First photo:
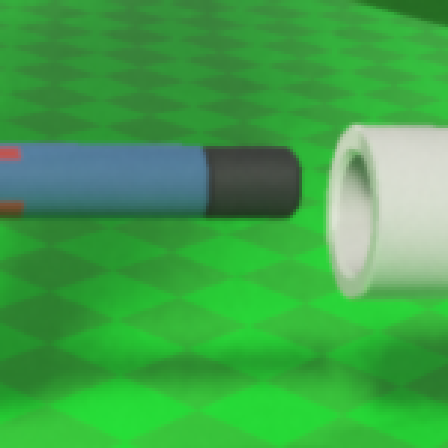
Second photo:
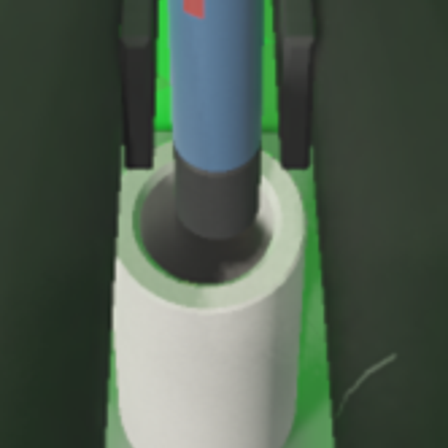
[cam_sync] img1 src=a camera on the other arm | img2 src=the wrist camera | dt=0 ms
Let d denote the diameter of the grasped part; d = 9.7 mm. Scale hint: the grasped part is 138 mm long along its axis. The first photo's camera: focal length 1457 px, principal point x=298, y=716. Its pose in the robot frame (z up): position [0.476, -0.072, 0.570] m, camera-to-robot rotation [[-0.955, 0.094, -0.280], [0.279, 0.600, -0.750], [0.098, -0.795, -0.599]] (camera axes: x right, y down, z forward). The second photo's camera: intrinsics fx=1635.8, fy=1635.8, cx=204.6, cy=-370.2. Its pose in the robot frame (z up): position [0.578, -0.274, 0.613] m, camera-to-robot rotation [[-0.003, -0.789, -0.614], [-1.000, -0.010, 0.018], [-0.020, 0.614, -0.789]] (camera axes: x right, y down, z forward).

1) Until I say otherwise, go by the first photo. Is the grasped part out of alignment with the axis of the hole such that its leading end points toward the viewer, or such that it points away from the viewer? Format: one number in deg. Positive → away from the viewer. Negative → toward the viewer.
0
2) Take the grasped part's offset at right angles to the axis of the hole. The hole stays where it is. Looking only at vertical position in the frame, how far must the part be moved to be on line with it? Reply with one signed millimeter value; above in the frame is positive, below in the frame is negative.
-4.1 mm
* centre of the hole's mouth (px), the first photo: x=351, y=214
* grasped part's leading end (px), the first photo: x=293, y=183
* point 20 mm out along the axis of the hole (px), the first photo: x=217, y=214
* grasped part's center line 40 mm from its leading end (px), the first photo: x=9, y=181
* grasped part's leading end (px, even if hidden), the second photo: x=217, y=205
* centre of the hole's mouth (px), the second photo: x=206, y=217
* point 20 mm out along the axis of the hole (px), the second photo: x=206, y=115
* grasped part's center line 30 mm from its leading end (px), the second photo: x=216, y=37
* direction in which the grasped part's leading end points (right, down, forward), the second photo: [0.01, 0.79, 0.61]
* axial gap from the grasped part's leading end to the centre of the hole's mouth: 8.7 mm
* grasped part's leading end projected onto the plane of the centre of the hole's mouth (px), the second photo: x=217, y=247
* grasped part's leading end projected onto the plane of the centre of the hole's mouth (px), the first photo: x=351, y=184
